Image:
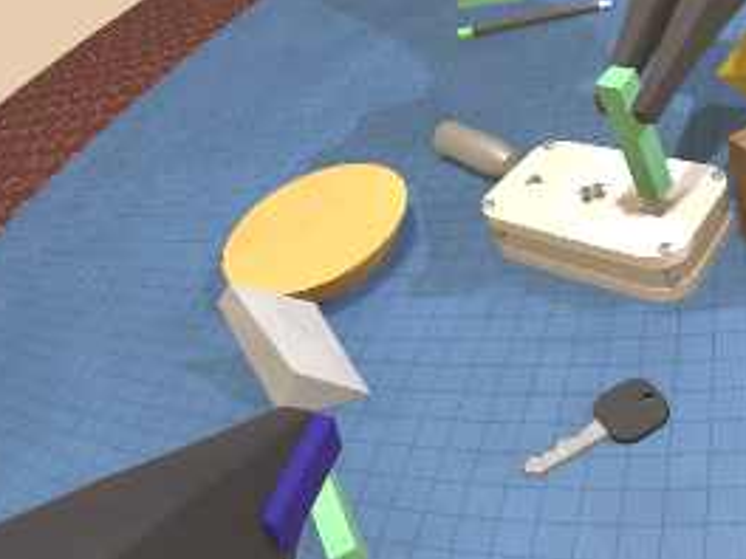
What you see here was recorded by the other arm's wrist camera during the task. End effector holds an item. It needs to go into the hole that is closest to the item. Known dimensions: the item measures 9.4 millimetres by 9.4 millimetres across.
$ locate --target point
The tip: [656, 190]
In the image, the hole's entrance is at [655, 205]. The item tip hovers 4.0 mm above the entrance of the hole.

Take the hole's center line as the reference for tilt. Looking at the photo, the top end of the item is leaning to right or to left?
left
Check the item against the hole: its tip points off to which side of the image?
Right
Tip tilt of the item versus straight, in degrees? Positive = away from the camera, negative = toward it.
+9°
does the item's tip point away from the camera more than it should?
yes
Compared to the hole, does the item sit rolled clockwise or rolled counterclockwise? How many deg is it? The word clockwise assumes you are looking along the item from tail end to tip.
Hard to tell from this view: somewhere between 29° clockwise and 13° counterclockwise. I'd look again from closer, or from another side.
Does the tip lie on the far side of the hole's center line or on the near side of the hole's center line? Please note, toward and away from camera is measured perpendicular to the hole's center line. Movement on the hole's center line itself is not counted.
Far side
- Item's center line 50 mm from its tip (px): [618, 85]
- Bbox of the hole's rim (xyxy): [637, 195, 674, 216]
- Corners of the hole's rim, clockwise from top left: [650, 195], [674, 200], [661, 216], [637, 211]
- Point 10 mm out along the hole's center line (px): [650, 183]
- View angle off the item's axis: 45°
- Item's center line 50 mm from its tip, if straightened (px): [630, 68]
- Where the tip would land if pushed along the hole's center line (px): [658, 199]
